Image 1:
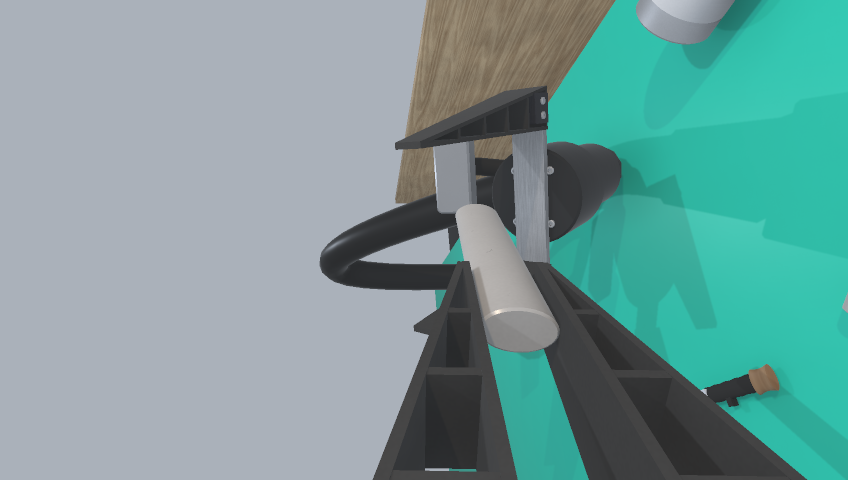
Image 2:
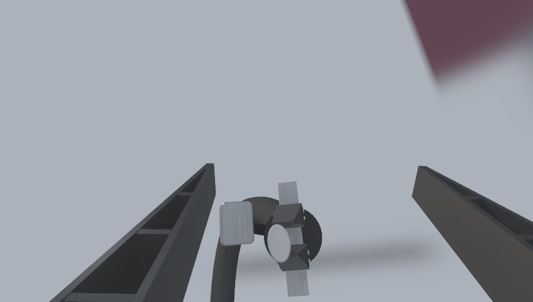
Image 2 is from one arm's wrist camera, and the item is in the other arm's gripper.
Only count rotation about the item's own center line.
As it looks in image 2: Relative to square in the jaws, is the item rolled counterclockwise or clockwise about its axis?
Counterclockwise
